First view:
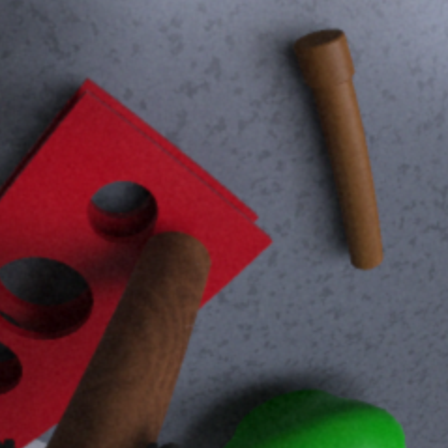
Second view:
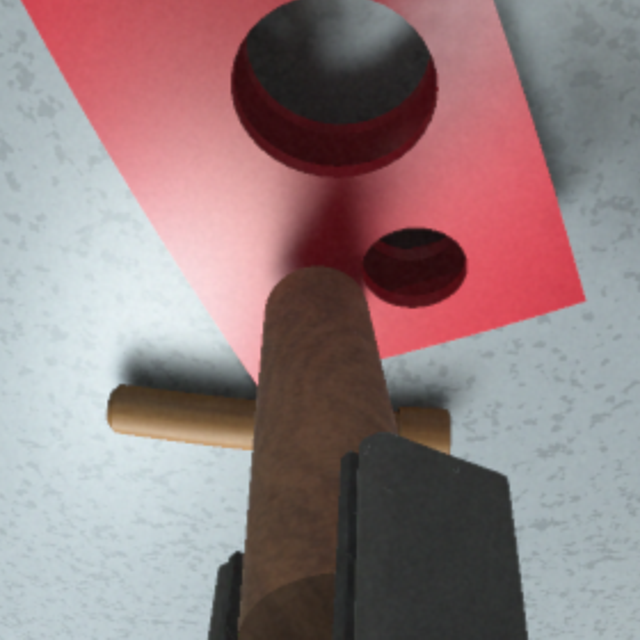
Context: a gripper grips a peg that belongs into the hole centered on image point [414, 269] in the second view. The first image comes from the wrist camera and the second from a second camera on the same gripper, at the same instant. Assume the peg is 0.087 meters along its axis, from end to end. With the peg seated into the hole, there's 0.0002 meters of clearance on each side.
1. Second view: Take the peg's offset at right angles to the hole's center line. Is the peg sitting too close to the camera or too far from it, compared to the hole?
Too far
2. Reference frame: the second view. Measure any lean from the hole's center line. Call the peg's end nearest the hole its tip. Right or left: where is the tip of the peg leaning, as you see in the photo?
left
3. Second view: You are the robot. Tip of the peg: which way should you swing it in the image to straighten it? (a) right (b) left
a
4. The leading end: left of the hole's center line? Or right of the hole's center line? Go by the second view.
left
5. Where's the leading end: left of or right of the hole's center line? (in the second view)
left
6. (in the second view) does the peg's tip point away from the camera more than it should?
yes
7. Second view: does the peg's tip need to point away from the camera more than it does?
no
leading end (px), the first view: (176, 259)
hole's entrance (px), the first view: (122, 213)
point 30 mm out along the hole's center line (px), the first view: (129, 275)
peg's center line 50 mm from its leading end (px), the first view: (123, 396)
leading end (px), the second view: (316, 315)
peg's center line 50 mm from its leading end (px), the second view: (326, 453)
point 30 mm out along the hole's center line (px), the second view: (421, 385)
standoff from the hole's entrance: 5.4 mm
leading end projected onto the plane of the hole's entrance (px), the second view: (318, 296)
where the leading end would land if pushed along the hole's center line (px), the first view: (174, 249)
